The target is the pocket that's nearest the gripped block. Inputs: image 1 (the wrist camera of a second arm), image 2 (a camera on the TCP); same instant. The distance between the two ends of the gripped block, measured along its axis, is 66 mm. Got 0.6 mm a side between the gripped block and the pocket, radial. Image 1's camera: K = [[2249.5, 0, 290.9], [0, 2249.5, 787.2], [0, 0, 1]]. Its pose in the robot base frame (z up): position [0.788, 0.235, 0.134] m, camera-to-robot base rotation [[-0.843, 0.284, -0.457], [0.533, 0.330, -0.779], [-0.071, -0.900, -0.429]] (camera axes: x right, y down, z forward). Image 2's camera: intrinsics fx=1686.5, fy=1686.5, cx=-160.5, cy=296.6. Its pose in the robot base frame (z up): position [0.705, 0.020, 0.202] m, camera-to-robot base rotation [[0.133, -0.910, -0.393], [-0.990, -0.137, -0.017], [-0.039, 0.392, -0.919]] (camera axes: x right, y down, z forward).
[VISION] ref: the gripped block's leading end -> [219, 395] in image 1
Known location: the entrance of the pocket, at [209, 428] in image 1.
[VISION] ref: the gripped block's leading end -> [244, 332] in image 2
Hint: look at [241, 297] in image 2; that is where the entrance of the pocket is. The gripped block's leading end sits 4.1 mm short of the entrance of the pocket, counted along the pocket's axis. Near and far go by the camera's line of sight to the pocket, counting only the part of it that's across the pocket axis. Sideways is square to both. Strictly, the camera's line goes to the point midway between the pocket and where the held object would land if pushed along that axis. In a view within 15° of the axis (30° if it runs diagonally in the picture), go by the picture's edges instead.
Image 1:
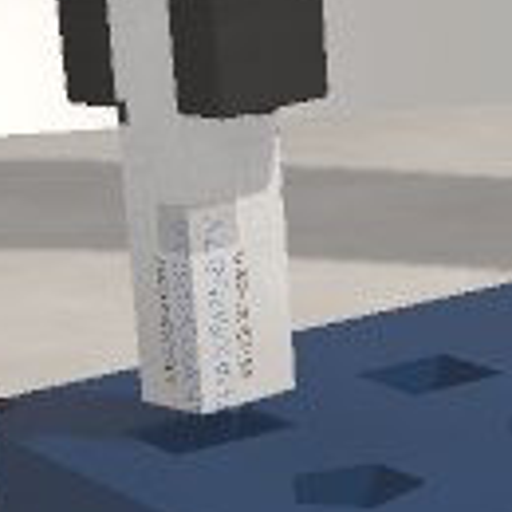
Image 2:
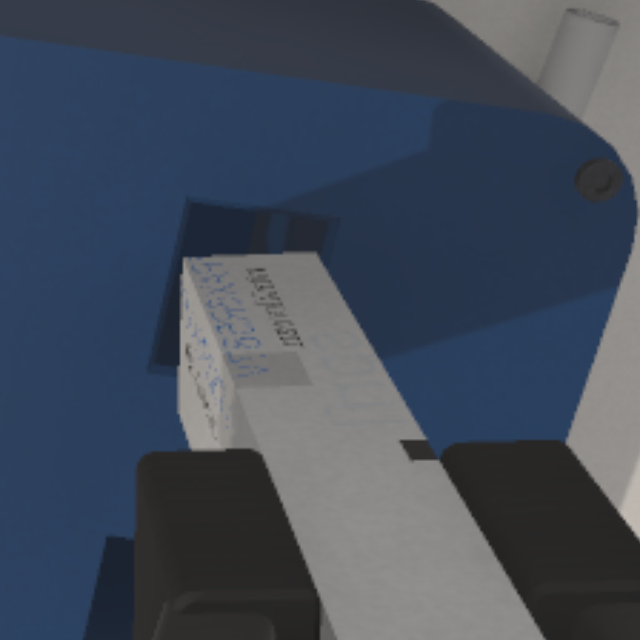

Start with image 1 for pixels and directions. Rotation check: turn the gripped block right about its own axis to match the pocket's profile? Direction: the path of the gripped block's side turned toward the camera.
no
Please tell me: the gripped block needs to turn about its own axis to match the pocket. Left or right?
left
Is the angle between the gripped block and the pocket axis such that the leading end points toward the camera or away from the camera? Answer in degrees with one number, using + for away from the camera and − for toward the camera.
-1
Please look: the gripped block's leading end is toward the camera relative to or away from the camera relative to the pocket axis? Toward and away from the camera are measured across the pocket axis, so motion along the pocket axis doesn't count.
away
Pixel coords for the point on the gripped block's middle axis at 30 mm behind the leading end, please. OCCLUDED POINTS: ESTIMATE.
[201, 165]
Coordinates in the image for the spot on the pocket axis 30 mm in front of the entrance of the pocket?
[189, 201]
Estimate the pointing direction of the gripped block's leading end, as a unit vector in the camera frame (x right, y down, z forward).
[0.06, 0.91, 0.41]
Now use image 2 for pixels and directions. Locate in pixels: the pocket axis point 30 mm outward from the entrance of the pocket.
[308, 442]
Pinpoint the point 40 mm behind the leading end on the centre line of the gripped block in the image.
[348, 565]
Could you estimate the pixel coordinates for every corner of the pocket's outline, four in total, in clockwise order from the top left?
[192, 204], [332, 224], [288, 385], [154, 367]
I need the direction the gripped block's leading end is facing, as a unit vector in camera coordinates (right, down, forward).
[0.03, -0.41, 0.91]
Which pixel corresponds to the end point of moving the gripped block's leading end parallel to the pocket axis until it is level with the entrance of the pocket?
[237, 315]
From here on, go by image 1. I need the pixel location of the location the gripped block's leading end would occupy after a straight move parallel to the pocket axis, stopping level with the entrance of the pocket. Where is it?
[221, 425]
